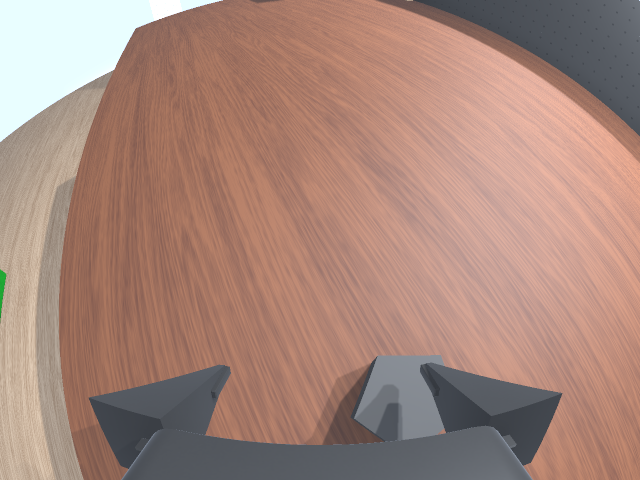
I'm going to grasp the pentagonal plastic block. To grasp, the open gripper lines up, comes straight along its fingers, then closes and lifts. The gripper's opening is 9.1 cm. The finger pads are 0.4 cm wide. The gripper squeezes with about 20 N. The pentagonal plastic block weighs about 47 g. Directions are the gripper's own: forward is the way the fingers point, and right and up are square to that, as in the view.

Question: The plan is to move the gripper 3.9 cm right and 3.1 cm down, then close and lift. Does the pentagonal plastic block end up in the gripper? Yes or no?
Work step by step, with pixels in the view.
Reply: Open fingertips: (313, 420) and (476, 403)
Their height above the table: 1.9 cm
Way in: clear.
The fingers overlap it by 0.8 cm from their tips.
Width at the pads: 5.5 cm
Once gripped, the pads press on it about 20° from head-on.
Weight: about 47 g
Center of mass: (404, 401)
The pads can hold that.
Answer: Yes

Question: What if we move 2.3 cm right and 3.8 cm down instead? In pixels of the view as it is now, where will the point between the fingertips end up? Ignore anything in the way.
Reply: (369, 428)

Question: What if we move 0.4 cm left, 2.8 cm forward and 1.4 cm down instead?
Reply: (317, 367)

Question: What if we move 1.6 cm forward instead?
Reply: (325, 356)

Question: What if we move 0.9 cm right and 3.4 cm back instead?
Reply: (351, 419)

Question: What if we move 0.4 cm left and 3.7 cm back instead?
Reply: (314, 425)

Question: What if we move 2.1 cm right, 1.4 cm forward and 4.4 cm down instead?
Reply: (362, 419)
